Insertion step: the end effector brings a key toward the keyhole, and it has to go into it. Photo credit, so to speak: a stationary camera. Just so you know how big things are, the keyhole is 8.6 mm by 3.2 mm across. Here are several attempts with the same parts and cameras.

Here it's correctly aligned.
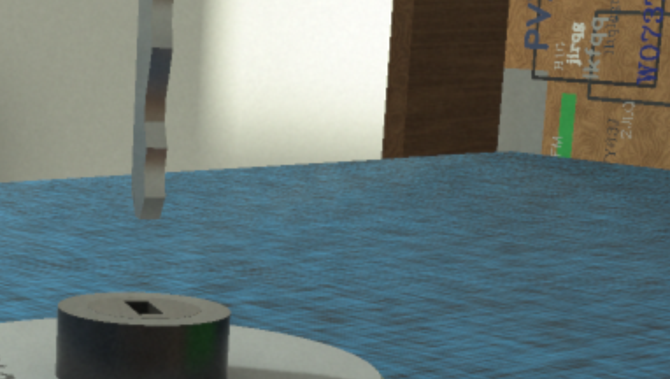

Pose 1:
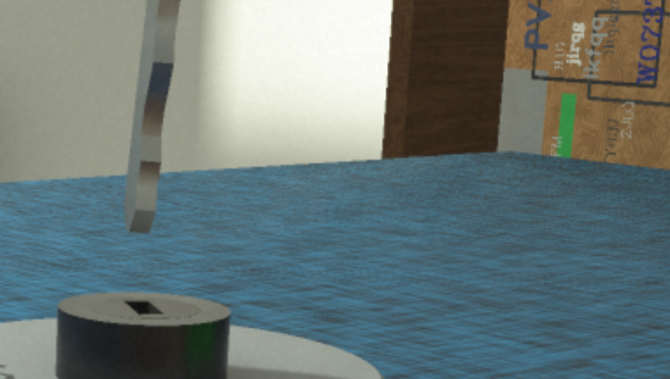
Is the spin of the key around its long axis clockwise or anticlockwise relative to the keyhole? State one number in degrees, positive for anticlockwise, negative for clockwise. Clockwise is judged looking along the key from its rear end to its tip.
-1.7
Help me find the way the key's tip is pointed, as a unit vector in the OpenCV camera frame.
[-0.10, 0.98, 0.16]

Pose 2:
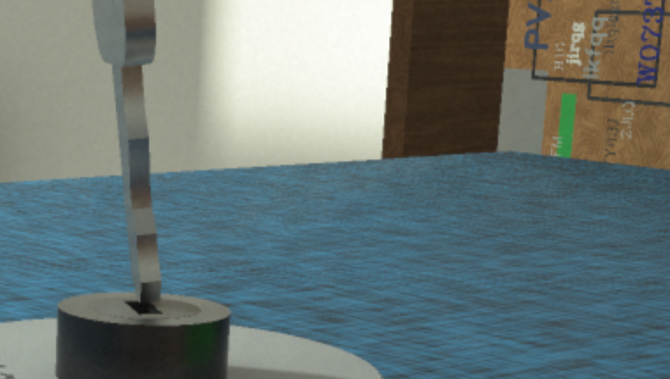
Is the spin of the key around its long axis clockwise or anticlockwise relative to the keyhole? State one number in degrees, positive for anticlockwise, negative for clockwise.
-3.5
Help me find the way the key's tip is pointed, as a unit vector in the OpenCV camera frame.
[0.11, 0.97, 0.20]
